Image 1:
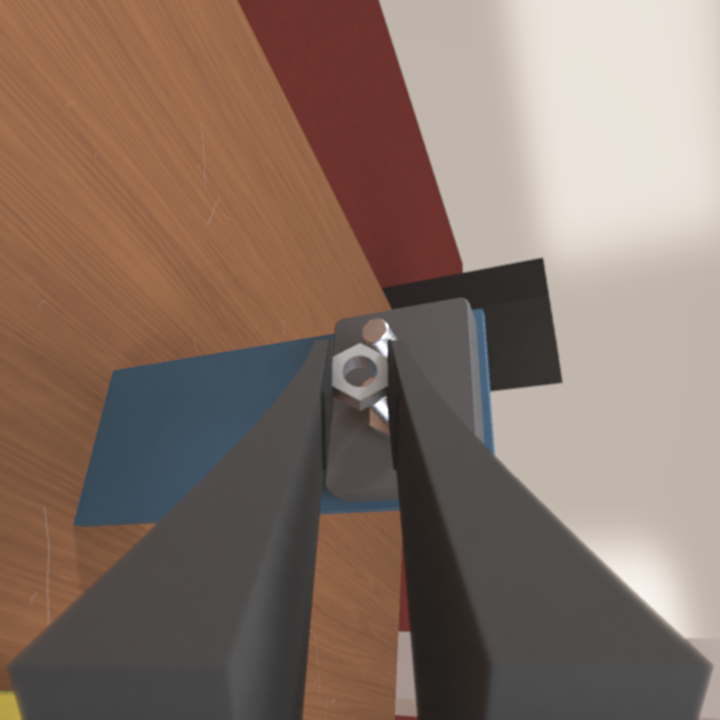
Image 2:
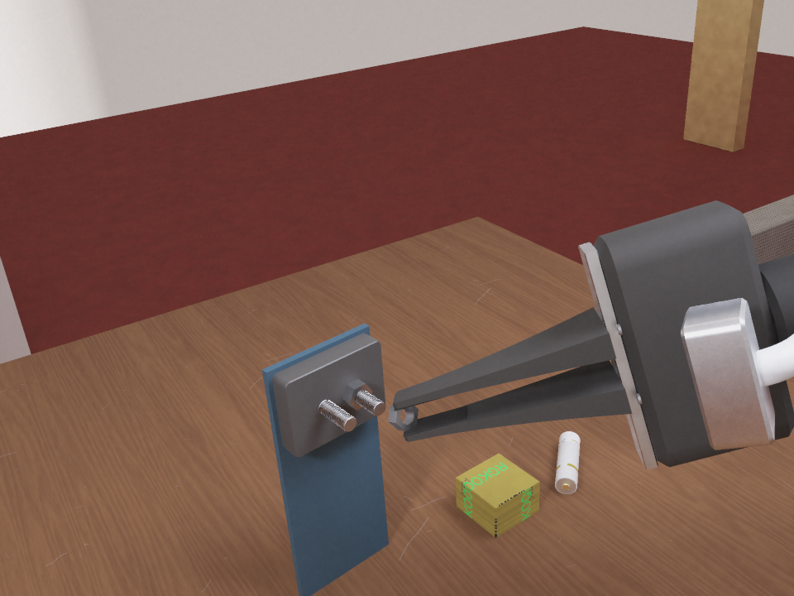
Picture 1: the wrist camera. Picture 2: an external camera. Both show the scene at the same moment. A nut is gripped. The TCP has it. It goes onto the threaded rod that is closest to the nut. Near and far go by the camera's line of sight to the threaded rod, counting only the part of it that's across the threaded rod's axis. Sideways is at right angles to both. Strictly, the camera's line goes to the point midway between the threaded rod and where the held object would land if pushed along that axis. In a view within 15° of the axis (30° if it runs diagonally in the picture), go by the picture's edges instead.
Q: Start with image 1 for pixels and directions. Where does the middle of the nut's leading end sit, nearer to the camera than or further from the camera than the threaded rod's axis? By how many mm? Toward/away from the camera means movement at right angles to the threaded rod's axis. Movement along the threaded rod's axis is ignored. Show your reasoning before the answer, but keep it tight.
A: Image 1: leading end at (359, 383), threaded rod at (373, 390)
Image 2: leading end at (399, 414), threaded rod at (379, 409)
Let g be the gap along the axis, d the offset away from image 1's camera, and s the offset to the right in image 1
s ≈ -1.3 mm
In image 1 it looks 3.4 mm out along the axis: 0.52 g + 0.85 d + 0.01 s = 3.4
In image 2 it looks 9.5 mm out along the axis: 0.75 g - 0.02 d - 0.66 s = 9.5
Solving: g = 11.4 mm, d = -3.0 mm
Answer: Nearer, 3.0 mm

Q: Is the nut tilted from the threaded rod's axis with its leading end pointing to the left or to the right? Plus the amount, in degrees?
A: Left, 16 deg

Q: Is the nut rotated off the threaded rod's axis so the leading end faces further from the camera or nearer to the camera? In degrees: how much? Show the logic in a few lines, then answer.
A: Leading end at (359, 383)
10 mm back along its center line: (359, 365)
If it were straight, that would be at (344, 365)
The difference has a component of 8.4 px nearer to the camera
At about 3.59 px/mm, that's 8.4 / 3.59 = 2.3 mm
Its rear end leans asin(2.3 / 10) = 13° that way, so its leading end points further from the camera
Answer: Further, 13 deg
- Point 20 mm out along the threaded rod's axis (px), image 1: (343, 356)
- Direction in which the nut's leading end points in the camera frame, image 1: [0.00, 0.45, 0.89]
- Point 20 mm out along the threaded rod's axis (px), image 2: (405, 426)
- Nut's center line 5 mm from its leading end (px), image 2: (405, 415)
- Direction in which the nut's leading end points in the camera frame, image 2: [-0.59, 0.03, 0.81]
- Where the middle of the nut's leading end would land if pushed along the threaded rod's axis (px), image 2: (384, 405)
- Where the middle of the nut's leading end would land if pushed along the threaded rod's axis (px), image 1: (375, 400)

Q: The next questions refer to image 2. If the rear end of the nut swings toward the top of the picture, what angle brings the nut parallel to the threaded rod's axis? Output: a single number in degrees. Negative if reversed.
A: -14

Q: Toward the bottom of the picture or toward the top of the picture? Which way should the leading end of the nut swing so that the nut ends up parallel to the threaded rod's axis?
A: Up
